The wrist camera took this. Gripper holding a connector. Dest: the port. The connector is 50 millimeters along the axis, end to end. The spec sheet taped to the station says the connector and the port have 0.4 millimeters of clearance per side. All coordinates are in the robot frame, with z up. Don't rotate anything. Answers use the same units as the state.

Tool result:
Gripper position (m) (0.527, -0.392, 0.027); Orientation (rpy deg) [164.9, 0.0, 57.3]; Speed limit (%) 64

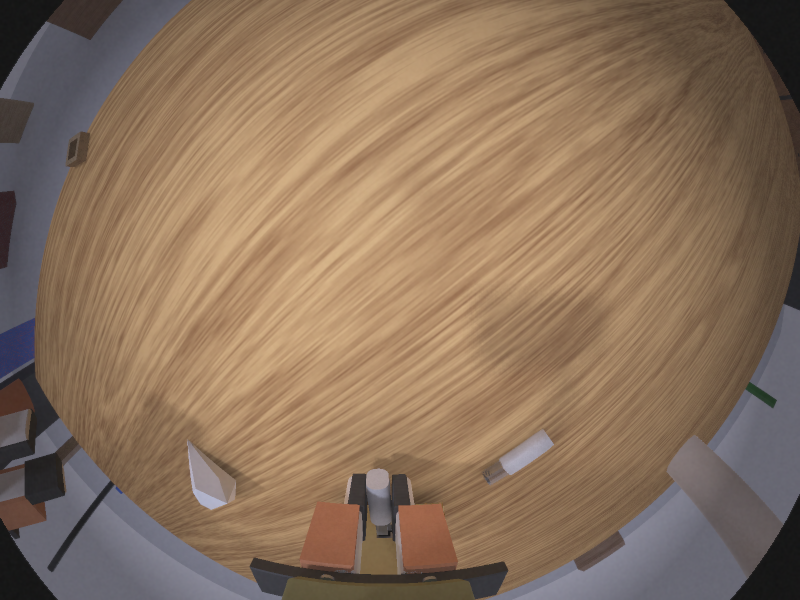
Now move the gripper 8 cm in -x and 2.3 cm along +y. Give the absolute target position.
(0.447, -0.369, 0.027)
